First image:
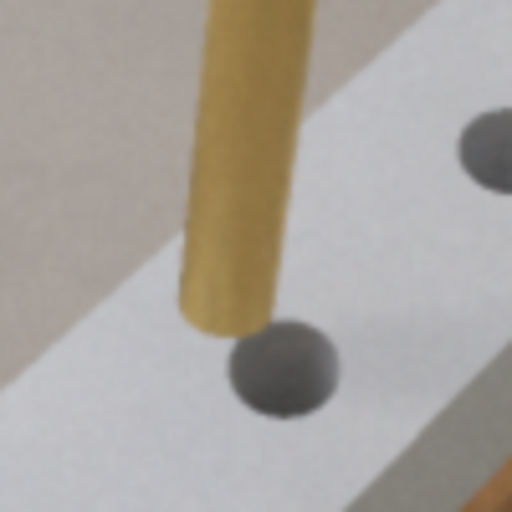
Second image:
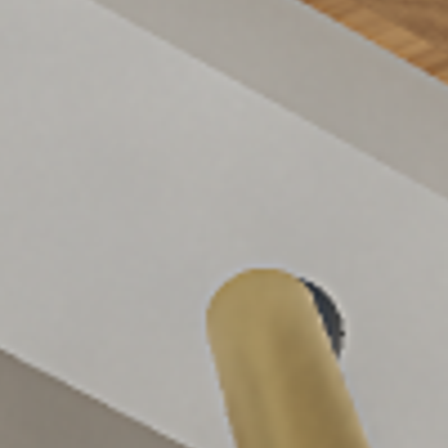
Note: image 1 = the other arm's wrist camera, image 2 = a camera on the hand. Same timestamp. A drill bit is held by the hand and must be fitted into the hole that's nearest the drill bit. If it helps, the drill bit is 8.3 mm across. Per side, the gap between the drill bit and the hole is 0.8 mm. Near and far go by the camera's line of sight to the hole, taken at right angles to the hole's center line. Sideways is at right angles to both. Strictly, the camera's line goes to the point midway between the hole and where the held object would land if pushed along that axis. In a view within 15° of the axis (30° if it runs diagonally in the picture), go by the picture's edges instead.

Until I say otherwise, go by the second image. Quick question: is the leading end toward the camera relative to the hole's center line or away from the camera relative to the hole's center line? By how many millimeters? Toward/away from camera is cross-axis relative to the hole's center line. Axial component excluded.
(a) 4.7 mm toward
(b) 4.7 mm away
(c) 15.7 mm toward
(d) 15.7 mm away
a

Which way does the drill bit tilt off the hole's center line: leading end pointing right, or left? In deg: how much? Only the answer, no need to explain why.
left, 16°

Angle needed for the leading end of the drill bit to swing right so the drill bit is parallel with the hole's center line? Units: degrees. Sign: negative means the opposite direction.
+16
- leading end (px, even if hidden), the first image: [225, 310]
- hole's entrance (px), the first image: [284, 368]
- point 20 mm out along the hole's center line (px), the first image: [286, 246]
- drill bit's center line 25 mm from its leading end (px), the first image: [253, 81]
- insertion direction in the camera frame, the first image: [0.02, 0.60, 0.80]
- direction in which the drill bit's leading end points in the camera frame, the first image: [-0.08, 0.78, 0.62]
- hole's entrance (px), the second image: [281, 332]
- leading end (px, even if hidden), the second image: [259, 314]
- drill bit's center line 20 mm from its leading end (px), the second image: [299, 439]
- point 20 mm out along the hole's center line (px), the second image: [243, 445]
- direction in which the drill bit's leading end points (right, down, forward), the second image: [-0.27, -0.34, 0.90]
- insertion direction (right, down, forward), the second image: [0.00, -0.31, 0.95]
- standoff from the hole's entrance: 8.5 mm
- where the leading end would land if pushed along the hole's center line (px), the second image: [275, 272]
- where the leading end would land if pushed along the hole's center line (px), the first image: [226, 360]
